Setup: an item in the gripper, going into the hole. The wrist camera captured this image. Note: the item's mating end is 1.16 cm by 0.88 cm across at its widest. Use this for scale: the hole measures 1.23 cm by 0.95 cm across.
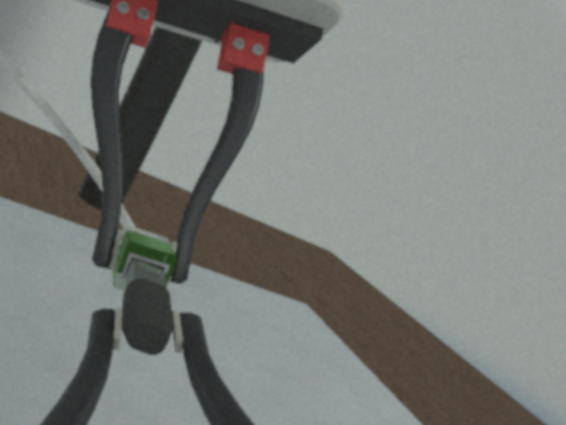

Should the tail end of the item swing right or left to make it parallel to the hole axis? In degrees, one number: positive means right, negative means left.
6

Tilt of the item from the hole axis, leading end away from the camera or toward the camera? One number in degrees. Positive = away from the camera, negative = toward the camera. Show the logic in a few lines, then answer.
Leading end at [145, 272]
30 mm back along its center line: [147, 323]
If it were straight, that would be at [155, 307]
The difference has a component of 14.1 px away from the camera
At about 3.31 px/mm, that's 14.1 / 3.31 = 4.3 mm
Its tail end leans asin(4.3 / 30) = 8° that way, so its leading end points toward the camera
Answer: -8
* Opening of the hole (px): [145, 271]
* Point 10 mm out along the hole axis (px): [147, 281]
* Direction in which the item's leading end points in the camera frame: [-0.04, -0.35, 0.94]
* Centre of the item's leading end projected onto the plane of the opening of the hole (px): [145, 271]
